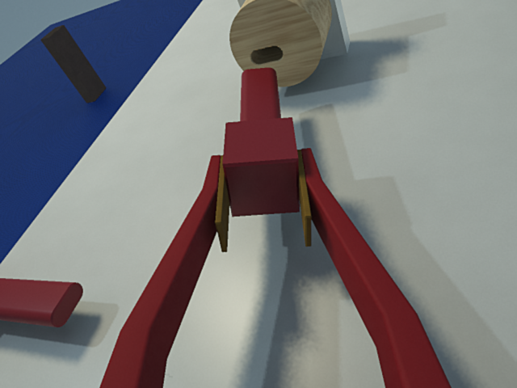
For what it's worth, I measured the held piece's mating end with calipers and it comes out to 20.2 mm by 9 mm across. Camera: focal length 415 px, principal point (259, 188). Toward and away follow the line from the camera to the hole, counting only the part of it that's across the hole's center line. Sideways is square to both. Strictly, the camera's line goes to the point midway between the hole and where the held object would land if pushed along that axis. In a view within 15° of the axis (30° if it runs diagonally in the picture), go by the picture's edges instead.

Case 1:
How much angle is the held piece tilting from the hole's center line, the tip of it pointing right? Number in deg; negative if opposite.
-12
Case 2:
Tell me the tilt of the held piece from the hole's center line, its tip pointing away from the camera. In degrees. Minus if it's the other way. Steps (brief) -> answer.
Tip at (258, 75)
50 mm back along its center line: (260, 123)
If it were straight, that would be at (233, 129)
The difference has a component of 14.6 px closer to the camera
At about 1.56 px/mm, that's 14.6 / 1.56 = 9.4 mm
Its tail end leans asin(9.4 / 50) = 11° that way, so its tip points farther from the camera
So: 11
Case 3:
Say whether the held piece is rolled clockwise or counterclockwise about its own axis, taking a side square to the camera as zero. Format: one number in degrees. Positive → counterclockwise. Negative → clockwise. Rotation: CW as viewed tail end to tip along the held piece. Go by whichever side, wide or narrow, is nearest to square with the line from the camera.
3
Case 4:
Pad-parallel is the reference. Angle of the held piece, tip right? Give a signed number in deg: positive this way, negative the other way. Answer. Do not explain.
0
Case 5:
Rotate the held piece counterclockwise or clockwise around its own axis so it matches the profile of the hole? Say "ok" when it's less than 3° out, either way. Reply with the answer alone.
Counterclockwise
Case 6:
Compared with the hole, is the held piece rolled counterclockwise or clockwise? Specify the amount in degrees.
15° clockwise
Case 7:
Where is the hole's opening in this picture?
(266, 55)
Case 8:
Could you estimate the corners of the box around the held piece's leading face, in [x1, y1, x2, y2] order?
[242, 68, 275, 82]
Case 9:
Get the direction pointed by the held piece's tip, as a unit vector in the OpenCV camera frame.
[-0.02, -0.66, 0.75]
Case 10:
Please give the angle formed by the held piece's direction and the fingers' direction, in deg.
0
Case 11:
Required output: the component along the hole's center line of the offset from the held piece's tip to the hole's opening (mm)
20.0
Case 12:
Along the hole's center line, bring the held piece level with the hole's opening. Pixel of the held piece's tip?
(267, 57)
